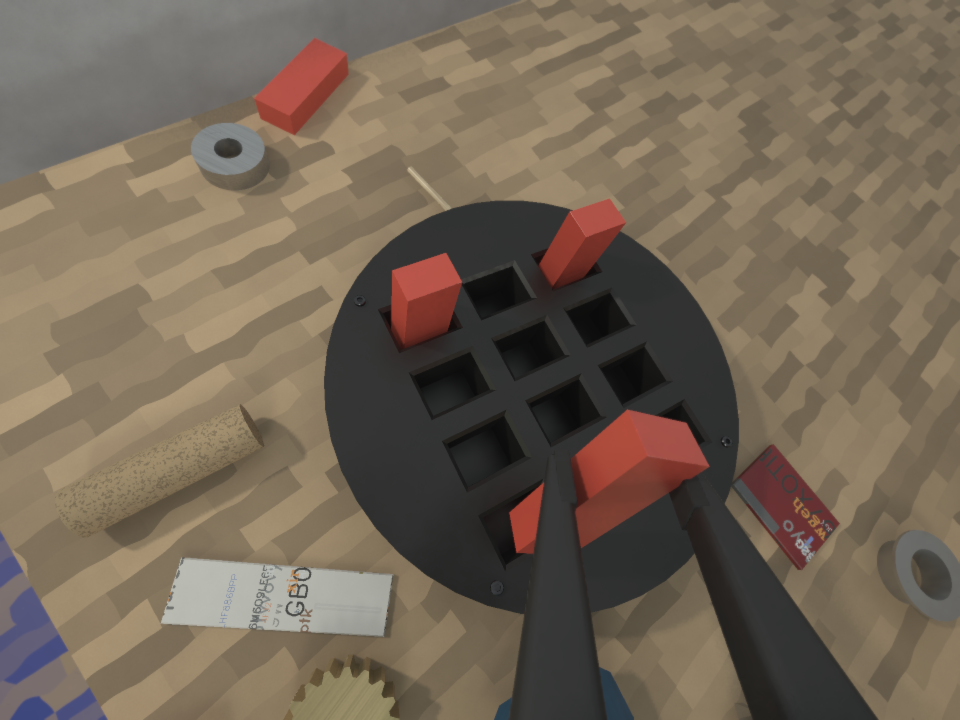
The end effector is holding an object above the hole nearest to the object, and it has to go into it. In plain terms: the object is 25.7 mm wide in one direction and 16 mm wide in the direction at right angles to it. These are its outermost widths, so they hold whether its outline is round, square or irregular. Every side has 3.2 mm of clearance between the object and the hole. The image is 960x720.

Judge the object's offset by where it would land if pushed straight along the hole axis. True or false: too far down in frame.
True
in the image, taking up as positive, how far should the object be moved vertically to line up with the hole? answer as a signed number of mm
+4.3 mm
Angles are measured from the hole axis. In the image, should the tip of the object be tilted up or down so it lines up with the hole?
up
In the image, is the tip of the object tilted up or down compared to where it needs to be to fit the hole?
down
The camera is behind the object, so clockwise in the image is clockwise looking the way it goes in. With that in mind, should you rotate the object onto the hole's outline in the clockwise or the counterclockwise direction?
Rotate it in the counterclockwise direction.
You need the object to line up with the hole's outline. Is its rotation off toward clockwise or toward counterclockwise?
It's off toward clockwise.
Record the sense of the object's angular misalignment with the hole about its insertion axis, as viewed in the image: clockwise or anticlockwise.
clockwise
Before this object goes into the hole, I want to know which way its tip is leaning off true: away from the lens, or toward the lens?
Toward the lens
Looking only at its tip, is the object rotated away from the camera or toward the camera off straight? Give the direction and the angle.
Toward the camera, 18°
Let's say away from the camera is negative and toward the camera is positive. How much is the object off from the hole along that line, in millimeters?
+0.9 mm
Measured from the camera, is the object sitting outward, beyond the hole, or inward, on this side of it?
Inward
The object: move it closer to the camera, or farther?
Farther
